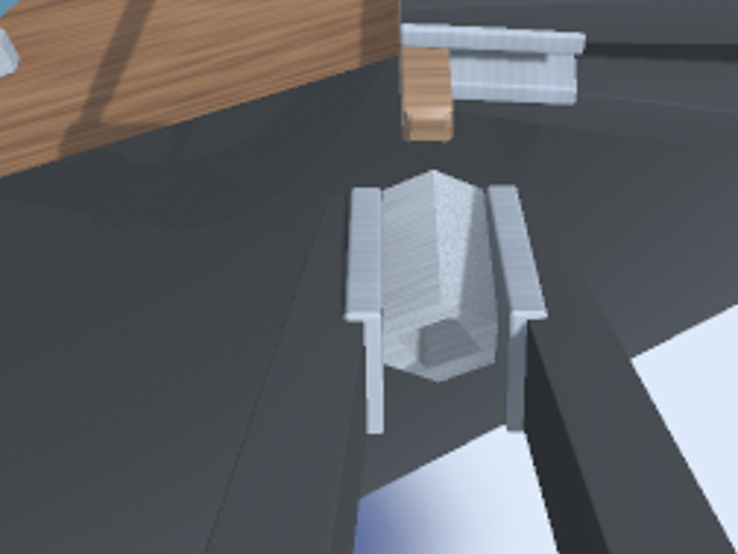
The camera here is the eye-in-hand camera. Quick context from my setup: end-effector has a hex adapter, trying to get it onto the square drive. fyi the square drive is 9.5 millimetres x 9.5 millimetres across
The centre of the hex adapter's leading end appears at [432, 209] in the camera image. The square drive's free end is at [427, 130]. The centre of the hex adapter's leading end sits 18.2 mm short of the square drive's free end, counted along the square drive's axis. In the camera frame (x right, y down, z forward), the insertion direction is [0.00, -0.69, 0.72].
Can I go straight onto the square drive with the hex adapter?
No. Tilt the hex adapter's rear end 6° away from the viewer, pivoting on its leading end. Roll it 30° clockwise, as seen from its rear end. Then guide it straight on.
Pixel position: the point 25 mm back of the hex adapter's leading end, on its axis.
[438, 328]
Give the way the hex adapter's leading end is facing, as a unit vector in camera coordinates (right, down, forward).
[0.00, -0.61, 0.79]
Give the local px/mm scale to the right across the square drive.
5.3
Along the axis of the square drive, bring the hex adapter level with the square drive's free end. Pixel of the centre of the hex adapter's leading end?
[427, 130]
